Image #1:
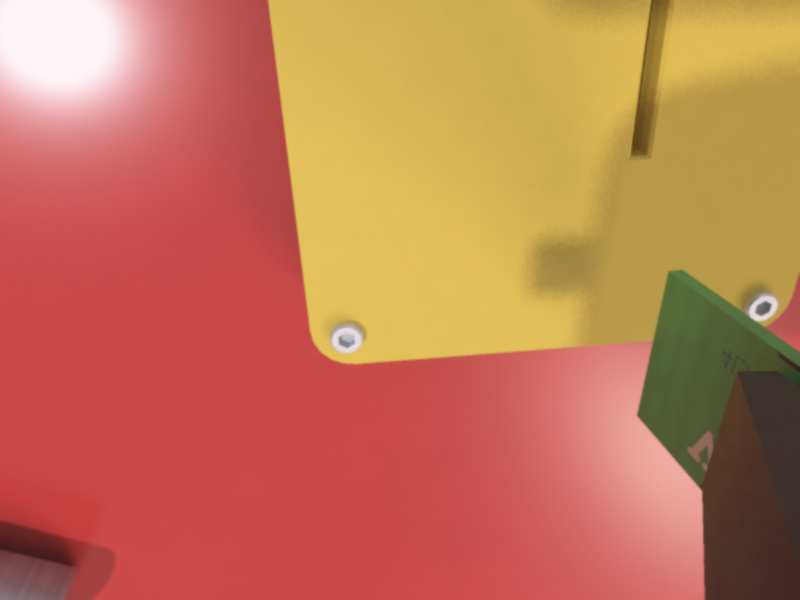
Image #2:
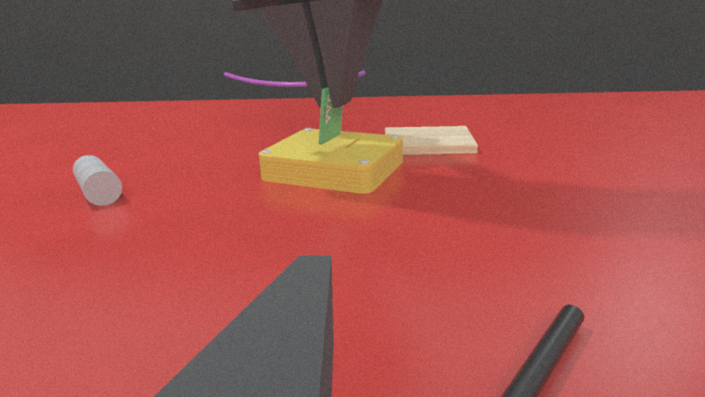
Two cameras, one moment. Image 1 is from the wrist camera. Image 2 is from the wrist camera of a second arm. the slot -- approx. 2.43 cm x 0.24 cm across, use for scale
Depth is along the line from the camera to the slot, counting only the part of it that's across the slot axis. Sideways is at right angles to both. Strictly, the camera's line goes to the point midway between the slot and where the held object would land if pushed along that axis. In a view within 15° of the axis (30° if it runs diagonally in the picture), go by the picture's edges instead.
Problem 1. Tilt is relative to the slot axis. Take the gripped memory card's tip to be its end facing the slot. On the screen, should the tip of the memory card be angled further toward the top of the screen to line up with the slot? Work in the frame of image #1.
Yes
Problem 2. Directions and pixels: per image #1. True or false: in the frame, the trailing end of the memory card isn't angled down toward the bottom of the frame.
True
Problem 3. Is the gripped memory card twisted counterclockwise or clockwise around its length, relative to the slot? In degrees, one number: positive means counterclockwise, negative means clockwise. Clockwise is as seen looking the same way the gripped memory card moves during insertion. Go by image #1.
-2
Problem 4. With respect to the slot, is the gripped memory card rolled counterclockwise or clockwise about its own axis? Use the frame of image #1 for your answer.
Clockwise
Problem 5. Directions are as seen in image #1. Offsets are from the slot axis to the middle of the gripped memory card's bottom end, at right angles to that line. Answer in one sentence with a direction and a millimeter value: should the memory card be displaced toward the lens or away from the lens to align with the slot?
It should be displaced 23.5 mm toward the lens.
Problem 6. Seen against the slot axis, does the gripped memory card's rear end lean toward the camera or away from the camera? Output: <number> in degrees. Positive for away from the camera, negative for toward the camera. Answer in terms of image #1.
+6
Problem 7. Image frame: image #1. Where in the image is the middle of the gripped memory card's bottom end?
(657, 346)
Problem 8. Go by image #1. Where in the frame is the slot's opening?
(652, 65)
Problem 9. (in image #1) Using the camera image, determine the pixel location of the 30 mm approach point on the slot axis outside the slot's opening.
(796, 114)
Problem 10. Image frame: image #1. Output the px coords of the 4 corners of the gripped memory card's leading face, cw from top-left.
(667, 270), (681, 268), (648, 412), (635, 414)
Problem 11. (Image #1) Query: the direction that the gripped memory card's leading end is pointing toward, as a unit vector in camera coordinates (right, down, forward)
[-0.21, -0.46, 0.86]
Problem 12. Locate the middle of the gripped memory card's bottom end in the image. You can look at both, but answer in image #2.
(329, 139)
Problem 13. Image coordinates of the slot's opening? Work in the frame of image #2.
(353, 142)
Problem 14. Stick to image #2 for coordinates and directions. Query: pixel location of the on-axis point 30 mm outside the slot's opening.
(351, 97)
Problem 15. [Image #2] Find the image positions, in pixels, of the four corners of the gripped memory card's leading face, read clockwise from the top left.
(318, 144), (337, 134), (340, 134), (321, 145)
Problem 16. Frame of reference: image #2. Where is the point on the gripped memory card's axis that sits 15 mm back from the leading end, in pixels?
(331, 114)
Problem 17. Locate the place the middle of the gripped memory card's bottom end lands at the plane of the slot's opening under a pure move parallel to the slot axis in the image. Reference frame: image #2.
(330, 158)
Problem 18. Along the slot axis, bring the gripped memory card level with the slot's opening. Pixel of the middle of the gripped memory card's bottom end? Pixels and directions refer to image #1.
(624, 305)
